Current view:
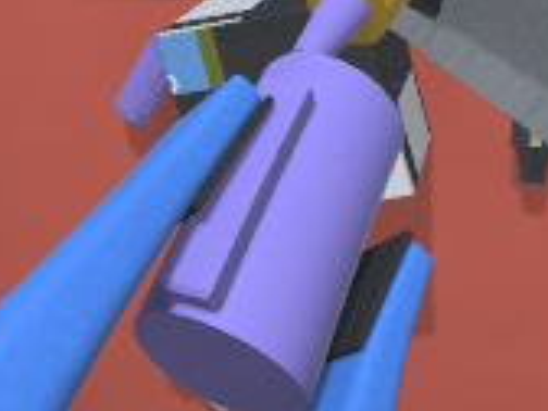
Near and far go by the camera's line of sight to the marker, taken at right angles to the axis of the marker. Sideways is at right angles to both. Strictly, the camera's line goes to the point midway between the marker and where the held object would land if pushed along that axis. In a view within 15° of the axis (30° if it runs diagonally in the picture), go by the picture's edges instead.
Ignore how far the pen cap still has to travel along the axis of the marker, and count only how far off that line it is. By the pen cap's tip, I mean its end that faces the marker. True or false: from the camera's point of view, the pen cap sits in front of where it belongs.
False
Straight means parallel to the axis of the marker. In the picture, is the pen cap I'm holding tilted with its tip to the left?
Yes
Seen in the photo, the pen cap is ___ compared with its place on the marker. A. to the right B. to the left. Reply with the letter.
A
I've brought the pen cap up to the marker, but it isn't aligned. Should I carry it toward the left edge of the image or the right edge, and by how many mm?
The left edge, 5.3 mm
